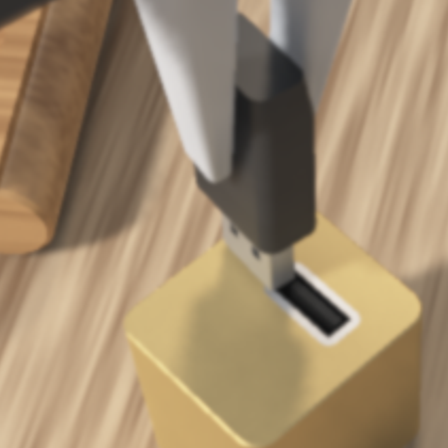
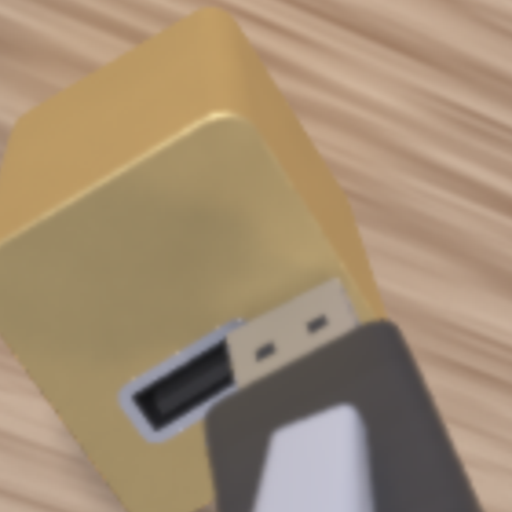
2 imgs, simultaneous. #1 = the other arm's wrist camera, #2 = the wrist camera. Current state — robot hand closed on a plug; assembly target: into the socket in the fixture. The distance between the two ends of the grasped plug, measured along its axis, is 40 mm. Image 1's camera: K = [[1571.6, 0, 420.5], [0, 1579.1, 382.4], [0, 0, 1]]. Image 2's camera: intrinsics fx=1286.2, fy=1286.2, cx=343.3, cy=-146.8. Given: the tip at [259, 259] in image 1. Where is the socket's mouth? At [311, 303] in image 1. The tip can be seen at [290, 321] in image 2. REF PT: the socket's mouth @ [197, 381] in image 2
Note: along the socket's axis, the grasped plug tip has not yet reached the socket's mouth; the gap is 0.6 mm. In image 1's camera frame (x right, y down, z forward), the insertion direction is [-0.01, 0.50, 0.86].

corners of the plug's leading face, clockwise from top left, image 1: [222, 241], [247, 227], [296, 277], [271, 292]
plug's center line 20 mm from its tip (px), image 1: [253, 166]
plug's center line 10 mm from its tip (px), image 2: [309, 385]
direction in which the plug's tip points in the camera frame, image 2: [-0.21, -0.22, 0.95]
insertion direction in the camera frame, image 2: [-0.14, -0.17, 0.98]
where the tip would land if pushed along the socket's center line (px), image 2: [290, 318]
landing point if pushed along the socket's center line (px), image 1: [259, 261]
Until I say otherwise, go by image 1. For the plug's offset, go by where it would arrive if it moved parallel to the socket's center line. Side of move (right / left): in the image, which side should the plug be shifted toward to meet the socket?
Right
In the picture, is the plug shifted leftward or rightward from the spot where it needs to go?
It's shifted leftward.
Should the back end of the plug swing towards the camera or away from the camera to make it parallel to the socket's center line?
towards
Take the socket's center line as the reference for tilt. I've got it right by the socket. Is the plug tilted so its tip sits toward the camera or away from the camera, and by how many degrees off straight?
Tip toward the camera, 5°
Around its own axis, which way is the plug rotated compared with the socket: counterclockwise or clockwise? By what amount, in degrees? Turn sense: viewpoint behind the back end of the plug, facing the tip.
6° clockwise
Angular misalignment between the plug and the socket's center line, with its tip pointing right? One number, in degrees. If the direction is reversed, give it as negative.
-3
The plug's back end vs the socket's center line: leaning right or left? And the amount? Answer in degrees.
3° right
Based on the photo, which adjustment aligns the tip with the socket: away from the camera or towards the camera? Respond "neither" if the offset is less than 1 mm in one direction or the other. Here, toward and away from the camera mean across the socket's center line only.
towards
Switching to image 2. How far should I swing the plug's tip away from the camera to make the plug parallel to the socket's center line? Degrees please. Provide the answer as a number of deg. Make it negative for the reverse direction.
4
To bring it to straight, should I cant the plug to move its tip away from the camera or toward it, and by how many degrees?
Tip away from the camera, 4°
